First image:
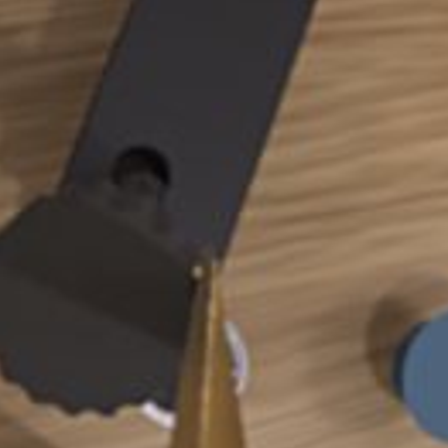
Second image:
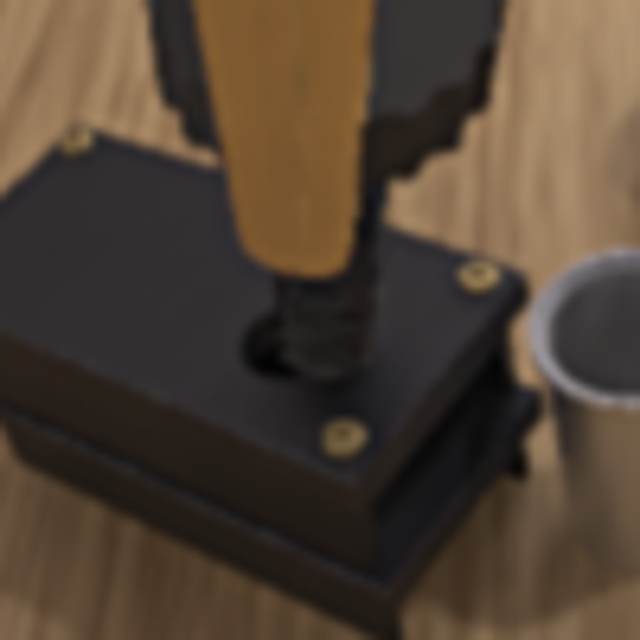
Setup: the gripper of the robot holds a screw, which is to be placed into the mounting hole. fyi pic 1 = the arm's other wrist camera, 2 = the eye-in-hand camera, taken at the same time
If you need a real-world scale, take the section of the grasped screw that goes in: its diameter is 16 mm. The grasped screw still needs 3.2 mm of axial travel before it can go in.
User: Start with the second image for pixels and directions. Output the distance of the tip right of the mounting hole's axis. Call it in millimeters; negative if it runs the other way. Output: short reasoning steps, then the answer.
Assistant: Tip at [329, 333], mounting hole at [290, 341]
Gap along the axis ≈ 3.2 mm
Pushed straight in, it lands at [333, 348]
Its miss has a component of 39.3 px right
Scale that way ≈ 6.54 px/mm
Offset = 39.3 / 6.54 = 6.0 mm
Final answer: 6.0

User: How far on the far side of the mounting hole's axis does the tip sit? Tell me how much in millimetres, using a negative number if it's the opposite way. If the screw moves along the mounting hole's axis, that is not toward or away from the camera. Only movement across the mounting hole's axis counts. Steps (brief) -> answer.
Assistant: Tip at [329, 333], mounting hole at [290, 341]
Gap along the axis ≈ 3.2 mm
Pushed straight in, it lands at [333, 348]
Its miss has a component of 18.6 px towards the camera
Scale that way ≈ 4.59 px/mm
Offset = 18.6 / 4.59 = 4.1 mm
Final answer: -4.1

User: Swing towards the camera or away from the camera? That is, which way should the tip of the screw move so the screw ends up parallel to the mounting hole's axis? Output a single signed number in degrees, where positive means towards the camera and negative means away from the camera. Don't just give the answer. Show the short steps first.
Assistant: Tip at [329, 333]
10 mm back along its center line: [328, 303]
If it were straight, that would be at [316, 287]
The difference has a component of 16.0 px towards the camera
At about 4.68 px/mm, that's 16.0 / 4.68 = 3.4 mm
Its back end leans asin(3.4 / 10) = 20° that way, so its tip points away from the camera
Final answer: 20
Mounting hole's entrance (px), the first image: [141, 175]
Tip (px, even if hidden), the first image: [140, 202]
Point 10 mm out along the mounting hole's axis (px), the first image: [147, 172]
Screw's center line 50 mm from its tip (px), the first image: [112, 254]
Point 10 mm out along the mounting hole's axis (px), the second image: [276, 296]
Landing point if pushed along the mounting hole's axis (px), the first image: [138, 202]

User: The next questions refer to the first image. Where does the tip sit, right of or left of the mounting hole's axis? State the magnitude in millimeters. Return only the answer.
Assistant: Left, 0.8 mm

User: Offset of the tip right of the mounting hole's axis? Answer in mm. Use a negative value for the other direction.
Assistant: -0.8

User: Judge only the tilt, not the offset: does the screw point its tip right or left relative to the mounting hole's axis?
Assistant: Right

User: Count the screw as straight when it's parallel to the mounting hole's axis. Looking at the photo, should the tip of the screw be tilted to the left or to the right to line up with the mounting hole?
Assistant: To the left.
